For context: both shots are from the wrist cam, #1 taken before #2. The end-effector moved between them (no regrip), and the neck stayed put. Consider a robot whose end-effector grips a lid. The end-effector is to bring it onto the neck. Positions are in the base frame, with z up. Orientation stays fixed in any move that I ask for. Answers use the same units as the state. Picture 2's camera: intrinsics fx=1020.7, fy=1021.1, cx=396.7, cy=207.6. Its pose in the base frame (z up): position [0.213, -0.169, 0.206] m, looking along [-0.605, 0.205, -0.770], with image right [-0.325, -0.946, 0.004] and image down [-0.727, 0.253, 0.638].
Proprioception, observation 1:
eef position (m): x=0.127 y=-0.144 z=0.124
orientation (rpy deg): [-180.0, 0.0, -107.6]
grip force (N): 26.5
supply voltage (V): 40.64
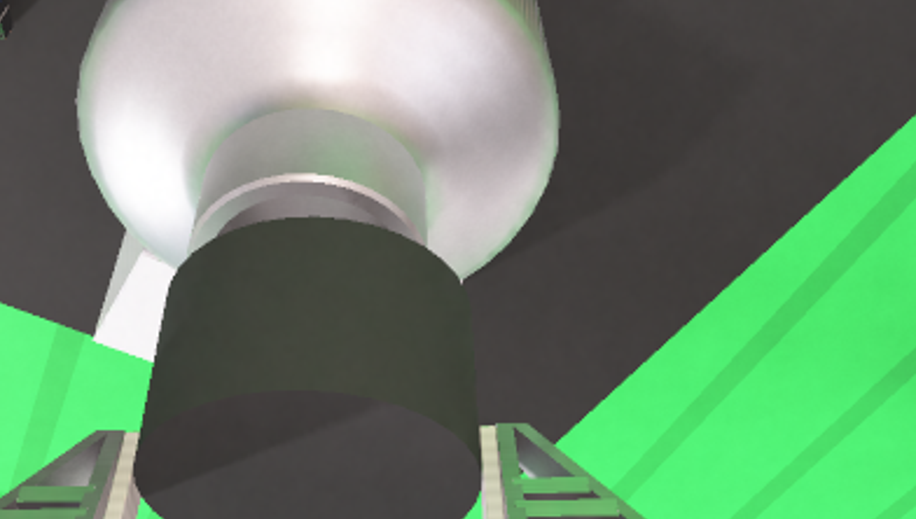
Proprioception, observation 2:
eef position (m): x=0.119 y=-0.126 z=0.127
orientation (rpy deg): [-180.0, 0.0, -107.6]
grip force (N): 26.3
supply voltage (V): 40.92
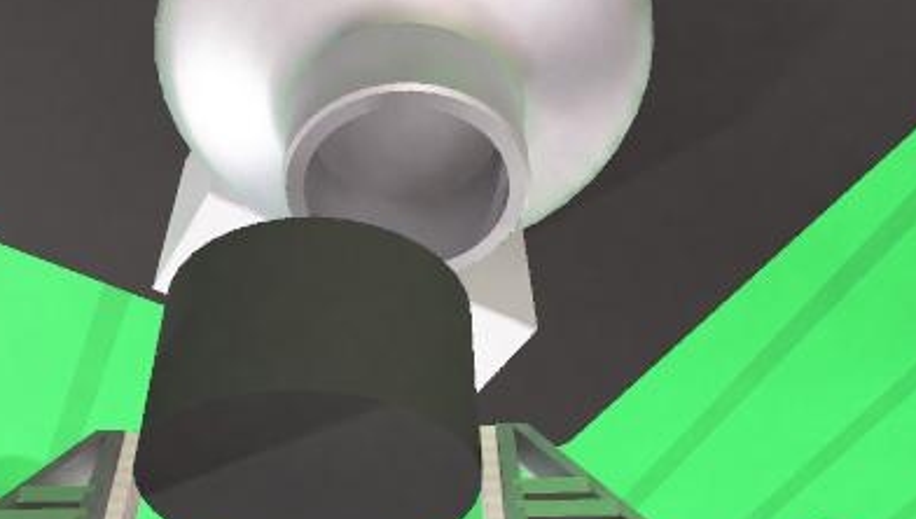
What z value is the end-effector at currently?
0.127 m
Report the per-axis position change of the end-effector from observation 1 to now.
x=-0.008 y=0.018 z=0.003
